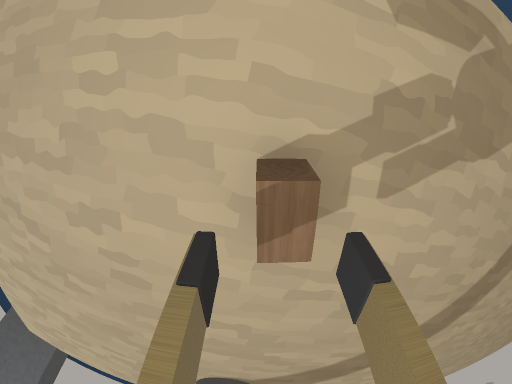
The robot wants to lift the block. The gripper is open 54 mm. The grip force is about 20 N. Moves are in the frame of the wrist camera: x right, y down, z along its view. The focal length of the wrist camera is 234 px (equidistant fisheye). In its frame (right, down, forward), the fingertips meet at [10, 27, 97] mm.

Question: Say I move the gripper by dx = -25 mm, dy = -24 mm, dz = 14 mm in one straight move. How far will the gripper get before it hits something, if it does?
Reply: About 19 mm

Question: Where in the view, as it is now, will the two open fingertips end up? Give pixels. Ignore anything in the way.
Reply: [172, 198] and [282, 200]

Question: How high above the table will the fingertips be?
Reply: 24 mm

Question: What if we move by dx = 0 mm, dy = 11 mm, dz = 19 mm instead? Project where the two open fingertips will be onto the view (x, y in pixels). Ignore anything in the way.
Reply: [223, 265] and [326, 265]

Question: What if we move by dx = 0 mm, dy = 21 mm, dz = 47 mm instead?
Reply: [230, 266] and [313, 266]

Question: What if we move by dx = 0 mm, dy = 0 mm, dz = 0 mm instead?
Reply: [216, 254] and [339, 254]
